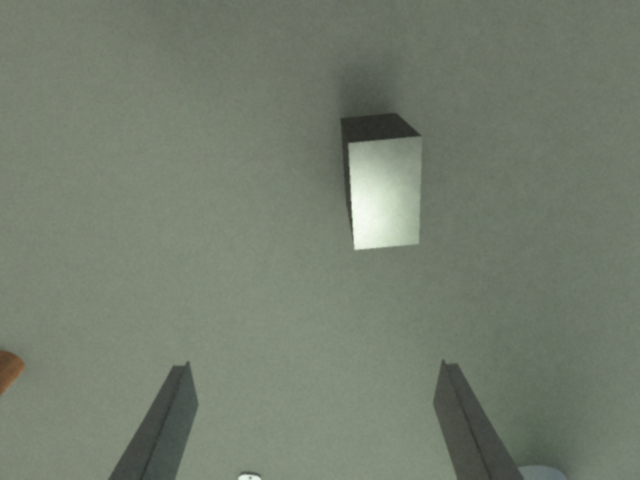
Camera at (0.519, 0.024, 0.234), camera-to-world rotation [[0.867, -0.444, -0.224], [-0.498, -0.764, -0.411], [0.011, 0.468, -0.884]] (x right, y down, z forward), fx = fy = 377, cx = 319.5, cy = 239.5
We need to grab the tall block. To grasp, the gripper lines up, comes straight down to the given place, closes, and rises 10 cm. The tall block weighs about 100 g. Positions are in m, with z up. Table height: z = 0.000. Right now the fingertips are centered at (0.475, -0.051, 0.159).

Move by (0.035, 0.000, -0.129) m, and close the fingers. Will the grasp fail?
No.

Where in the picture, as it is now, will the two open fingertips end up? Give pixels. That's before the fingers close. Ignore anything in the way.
(308, 177) and (430, 177)

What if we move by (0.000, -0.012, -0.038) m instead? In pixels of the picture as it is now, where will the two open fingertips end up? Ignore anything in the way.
(242, 323) and (420, 322)

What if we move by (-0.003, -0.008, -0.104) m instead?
(254, 239) and (382, 239)

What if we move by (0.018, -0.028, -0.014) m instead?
(301, 380) and (505, 378)

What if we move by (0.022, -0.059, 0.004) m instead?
(358, 479) and (568, 477)

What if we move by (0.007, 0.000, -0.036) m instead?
(237, 297) and (427, 296)

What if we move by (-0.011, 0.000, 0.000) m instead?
(165, 396) and (402, 395)

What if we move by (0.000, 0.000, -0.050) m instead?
(230, 283) and (401, 282)

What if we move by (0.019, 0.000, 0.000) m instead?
(250, 358) and (503, 356)
